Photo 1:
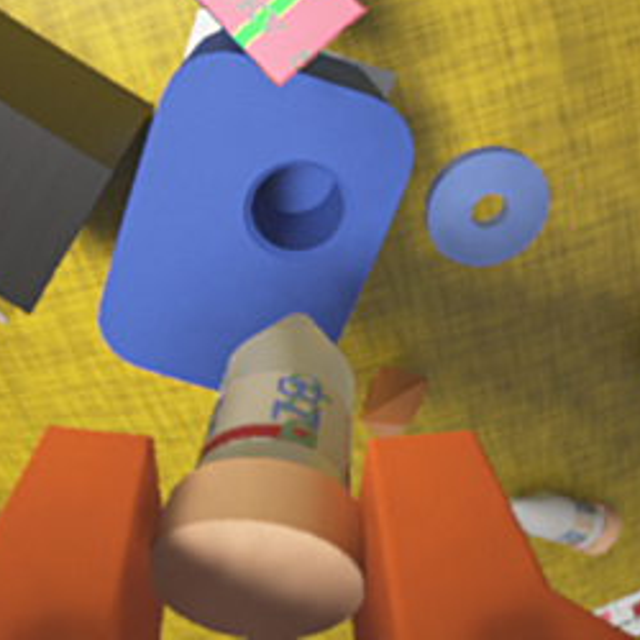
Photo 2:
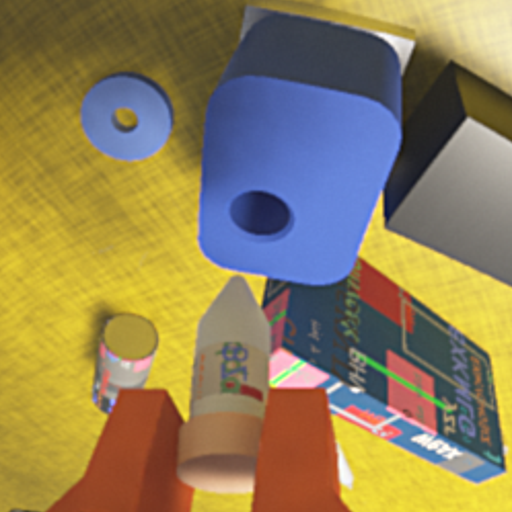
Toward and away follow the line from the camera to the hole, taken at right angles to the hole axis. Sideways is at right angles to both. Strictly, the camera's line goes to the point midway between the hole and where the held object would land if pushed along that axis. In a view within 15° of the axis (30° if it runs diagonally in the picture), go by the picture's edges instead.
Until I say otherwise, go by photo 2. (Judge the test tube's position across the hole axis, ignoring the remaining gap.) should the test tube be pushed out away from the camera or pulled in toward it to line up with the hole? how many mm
pushed out away from the camera, 6.2 mm

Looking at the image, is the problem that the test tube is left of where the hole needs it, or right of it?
It's left of it.

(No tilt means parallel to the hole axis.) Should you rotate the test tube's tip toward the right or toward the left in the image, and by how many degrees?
Toward the right, 6°

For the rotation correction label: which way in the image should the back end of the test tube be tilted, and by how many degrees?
Left, 6°

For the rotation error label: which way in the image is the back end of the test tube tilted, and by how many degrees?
Right, 6°

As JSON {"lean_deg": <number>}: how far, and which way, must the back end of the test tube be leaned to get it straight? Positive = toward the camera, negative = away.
{"lean_deg": -3}

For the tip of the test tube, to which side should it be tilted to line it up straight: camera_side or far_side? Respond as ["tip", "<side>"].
["tip", "camera_side"]

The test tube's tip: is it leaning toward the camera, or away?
away
